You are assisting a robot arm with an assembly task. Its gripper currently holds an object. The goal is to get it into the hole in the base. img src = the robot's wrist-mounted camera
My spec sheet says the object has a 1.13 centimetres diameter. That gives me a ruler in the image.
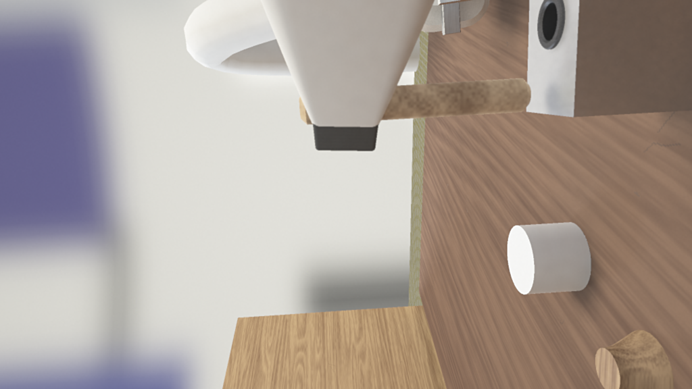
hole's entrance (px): (548, 22)
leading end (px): (526, 94)
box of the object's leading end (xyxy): [522, 83, 531, 105]
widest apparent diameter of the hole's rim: 38 px
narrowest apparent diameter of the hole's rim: 16 px
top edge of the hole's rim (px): (549, 2)
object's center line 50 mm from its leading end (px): (379, 103)
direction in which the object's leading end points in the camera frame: [1.00, -0.06, 0.01]
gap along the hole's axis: 6 mm
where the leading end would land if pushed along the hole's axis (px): (544, 93)
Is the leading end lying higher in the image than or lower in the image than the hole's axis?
lower
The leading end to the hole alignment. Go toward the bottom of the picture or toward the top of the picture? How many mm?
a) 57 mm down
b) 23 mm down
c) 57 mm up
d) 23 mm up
d
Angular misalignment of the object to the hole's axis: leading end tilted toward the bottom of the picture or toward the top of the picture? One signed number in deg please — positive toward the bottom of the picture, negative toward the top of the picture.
0
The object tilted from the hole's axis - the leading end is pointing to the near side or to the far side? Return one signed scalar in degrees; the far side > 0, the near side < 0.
-1
